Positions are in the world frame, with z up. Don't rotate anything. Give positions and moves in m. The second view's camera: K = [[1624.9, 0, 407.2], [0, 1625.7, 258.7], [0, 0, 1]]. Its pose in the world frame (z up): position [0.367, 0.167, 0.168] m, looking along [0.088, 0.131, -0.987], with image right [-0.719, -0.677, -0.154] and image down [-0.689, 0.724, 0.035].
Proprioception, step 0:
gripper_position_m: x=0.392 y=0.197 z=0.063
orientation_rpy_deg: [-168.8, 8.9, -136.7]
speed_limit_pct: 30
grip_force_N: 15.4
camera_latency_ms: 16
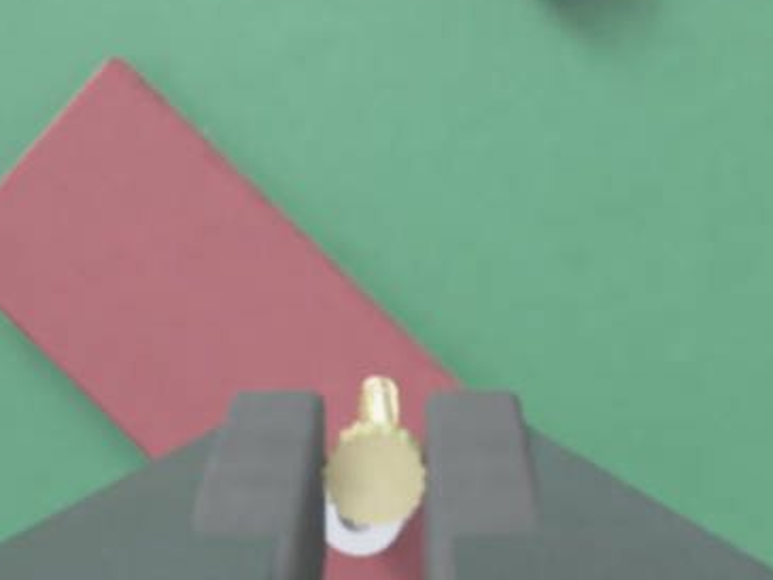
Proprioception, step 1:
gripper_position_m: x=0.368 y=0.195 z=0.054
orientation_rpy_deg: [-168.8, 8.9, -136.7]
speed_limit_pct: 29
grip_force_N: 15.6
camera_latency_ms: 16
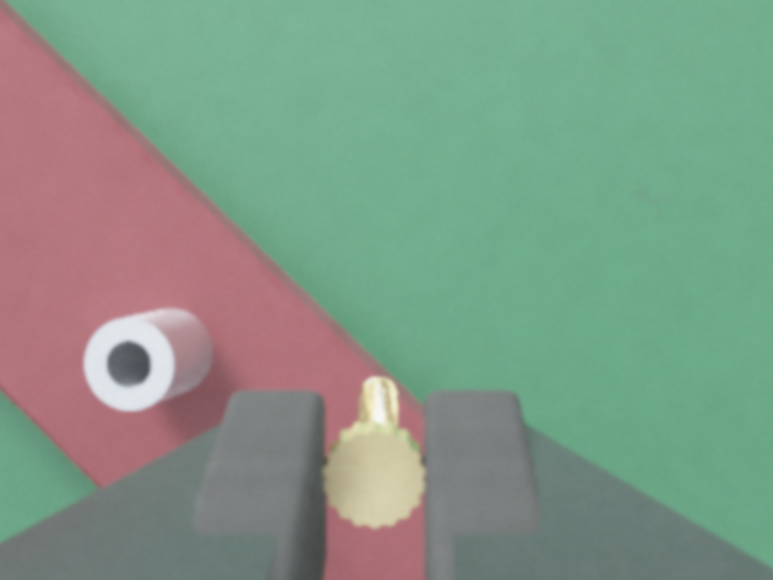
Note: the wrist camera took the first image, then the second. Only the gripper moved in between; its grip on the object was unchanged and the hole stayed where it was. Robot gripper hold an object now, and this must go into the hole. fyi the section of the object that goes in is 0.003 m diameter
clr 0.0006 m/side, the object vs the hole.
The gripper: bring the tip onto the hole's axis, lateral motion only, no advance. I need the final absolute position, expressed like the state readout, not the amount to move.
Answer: x=0.386 y=0.211 z=0.054
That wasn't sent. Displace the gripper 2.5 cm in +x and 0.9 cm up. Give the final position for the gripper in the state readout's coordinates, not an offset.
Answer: x=0.393 y=0.195 z=0.063
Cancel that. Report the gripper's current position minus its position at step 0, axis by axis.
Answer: x=-0.024 y=-0.002 z=-0.009
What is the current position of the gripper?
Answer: x=0.368 y=0.195 z=0.054
